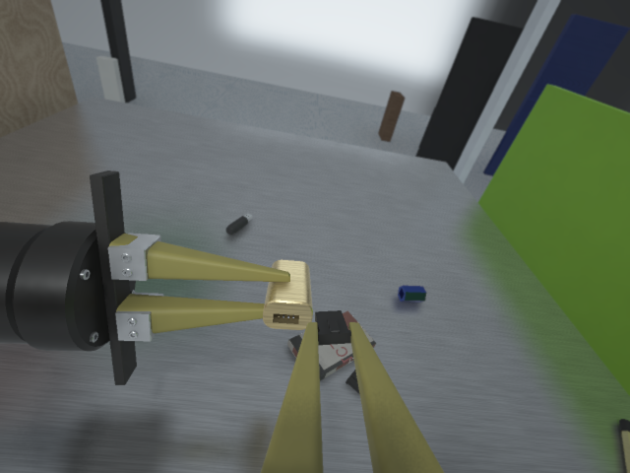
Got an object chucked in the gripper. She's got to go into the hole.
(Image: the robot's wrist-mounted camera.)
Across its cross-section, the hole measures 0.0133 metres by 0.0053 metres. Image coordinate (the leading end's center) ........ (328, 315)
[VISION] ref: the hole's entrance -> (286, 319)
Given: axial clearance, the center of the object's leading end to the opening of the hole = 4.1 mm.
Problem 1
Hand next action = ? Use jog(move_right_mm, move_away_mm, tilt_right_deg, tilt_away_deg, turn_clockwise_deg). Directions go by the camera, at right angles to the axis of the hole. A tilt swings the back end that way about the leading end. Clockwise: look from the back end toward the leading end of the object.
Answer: jog(-21.2, 3.6, -4, 1, 5)

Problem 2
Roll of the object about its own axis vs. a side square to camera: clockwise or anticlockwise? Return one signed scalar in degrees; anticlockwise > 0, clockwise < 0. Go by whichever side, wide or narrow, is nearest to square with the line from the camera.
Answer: -16
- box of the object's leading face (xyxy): [315, 310, 341, 320]
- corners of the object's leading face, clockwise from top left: (315, 311), (341, 310), (340, 318), (315, 320)
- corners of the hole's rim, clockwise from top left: (273, 313), (299, 315), (298, 324), (272, 322)
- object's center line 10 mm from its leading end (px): (331, 326)
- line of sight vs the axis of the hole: 34°
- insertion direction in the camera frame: [-0.05, -0.33, 0.94]
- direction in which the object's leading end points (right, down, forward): [-0.12, -0.30, 0.95]
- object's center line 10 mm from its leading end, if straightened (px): (329, 327)
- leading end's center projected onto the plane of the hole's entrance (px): (327, 310)
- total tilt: 4°
